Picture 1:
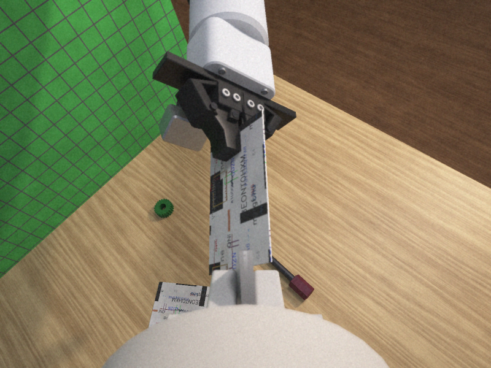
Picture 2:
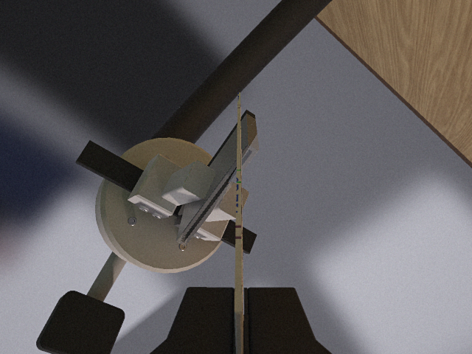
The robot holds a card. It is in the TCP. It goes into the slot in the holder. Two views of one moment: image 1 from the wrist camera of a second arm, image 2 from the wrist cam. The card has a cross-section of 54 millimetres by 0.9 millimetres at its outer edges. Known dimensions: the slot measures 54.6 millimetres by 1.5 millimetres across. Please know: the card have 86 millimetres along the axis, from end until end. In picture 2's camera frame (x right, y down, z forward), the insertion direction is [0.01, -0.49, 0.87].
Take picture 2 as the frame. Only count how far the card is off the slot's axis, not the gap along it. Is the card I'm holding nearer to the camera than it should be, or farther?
It's nearer than it should be.
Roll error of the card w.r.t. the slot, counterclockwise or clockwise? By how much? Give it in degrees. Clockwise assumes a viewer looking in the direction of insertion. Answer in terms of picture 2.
35° counterclockwise
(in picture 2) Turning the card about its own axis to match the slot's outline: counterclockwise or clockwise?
clockwise
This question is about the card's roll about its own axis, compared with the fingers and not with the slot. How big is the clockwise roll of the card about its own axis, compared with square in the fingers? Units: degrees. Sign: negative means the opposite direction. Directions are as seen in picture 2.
-1
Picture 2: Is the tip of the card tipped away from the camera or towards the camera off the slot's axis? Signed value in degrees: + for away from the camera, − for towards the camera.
-2
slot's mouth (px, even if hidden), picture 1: (241, 263)
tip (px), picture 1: (237, 269)
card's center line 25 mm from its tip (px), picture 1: (236, 223)
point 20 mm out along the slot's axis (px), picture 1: (239, 223)
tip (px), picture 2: (240, 161)
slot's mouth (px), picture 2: (213, 199)
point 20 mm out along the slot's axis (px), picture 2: (210, 230)
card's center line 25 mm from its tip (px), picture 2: (240, 198)
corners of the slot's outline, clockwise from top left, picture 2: (248, 151), (251, 153), (184, 241), (181, 239)
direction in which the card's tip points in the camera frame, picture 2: [0.01, -0.53, 0.85]
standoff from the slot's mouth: 1.3 mm
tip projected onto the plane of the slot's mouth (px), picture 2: (240, 159)
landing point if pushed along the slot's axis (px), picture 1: (237, 272)
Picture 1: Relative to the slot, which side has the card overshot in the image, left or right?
Left
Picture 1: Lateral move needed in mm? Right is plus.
2.4 mm
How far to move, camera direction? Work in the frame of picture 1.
21.8 mm toward the camera.
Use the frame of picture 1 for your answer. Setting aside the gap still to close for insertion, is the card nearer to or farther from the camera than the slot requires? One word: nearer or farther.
farther
